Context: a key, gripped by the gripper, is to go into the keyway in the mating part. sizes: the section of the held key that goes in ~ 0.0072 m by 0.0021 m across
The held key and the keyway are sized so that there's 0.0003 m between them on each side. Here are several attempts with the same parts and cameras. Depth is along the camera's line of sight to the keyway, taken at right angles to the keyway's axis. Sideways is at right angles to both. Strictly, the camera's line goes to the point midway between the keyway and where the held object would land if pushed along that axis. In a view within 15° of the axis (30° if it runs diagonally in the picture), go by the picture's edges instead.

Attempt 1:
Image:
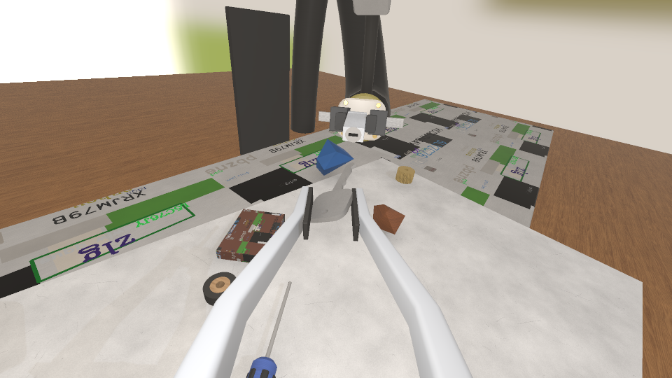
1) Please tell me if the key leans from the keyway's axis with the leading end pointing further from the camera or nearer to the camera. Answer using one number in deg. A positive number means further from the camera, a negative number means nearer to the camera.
-5
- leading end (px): [352, 163]

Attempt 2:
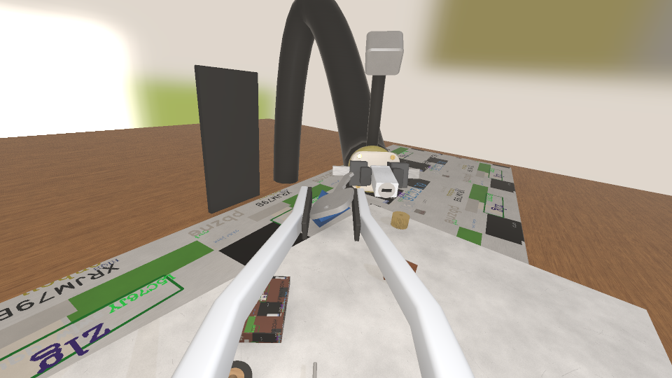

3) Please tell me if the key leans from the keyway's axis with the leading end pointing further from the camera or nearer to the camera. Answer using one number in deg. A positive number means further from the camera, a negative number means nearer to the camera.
+5
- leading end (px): [350, 173]

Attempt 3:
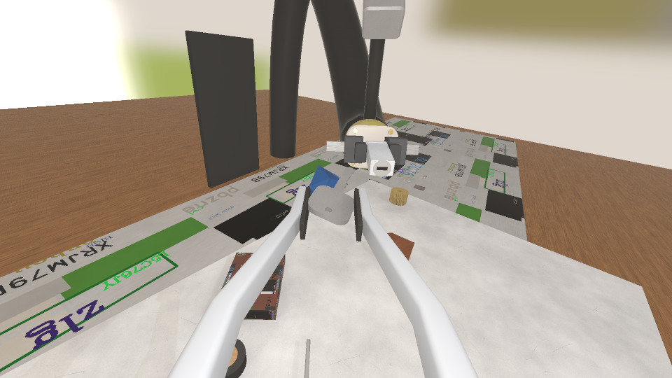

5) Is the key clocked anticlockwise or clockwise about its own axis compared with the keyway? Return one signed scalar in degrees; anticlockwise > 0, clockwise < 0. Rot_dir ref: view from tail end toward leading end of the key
-16
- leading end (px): [351, 168]

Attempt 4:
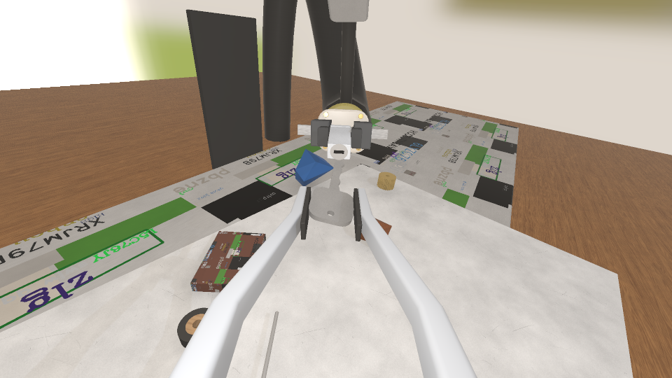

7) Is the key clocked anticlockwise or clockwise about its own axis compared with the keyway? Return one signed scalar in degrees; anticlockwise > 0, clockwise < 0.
-12

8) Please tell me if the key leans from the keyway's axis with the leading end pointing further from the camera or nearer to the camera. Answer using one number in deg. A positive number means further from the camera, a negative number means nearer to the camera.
-5
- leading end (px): [339, 161]

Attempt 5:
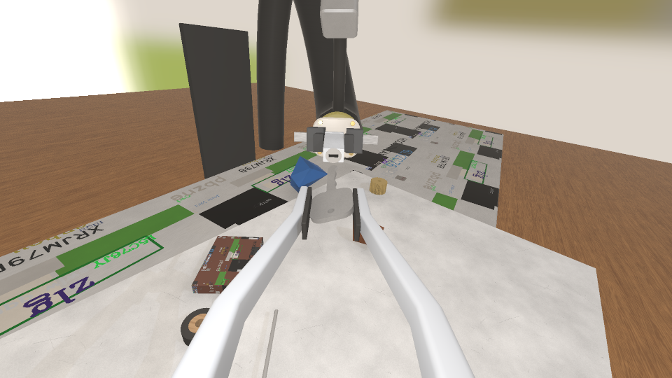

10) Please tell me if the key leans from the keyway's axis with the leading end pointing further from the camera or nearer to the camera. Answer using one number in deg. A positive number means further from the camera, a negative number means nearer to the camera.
0
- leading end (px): [333, 166]

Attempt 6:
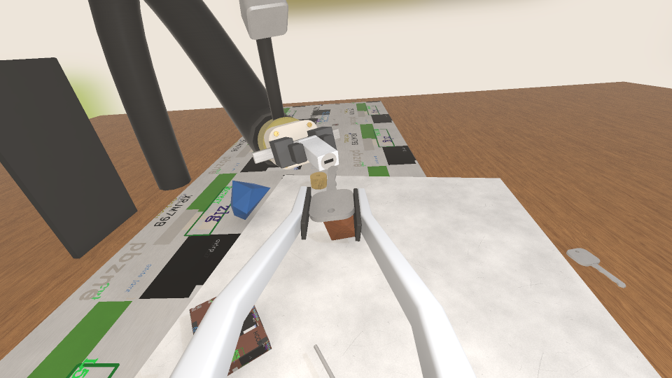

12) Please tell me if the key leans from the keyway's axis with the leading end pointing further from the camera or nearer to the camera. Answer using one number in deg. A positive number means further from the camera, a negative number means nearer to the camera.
+21
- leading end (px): [333, 166]

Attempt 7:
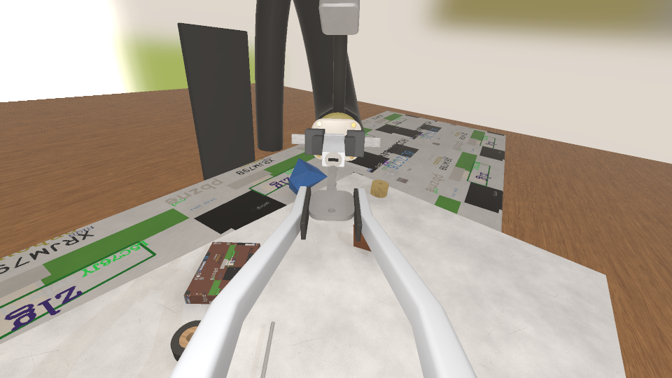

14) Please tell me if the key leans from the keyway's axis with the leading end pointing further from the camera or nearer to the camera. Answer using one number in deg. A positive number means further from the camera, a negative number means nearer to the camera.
0
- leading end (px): [333, 166]

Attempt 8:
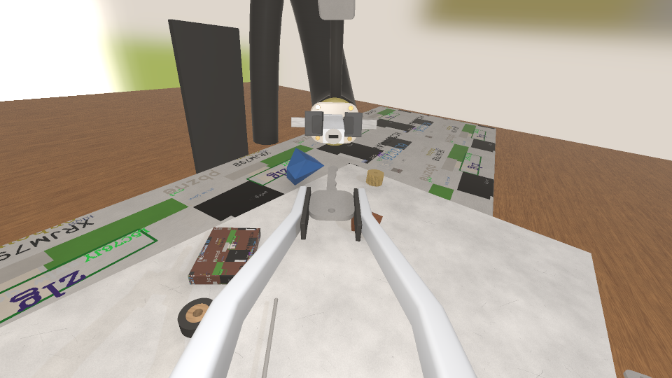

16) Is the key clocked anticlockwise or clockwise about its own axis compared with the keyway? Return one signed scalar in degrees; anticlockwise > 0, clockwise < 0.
0

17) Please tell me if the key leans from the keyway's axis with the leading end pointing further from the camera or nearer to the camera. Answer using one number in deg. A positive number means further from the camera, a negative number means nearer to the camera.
0
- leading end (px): [333, 166]
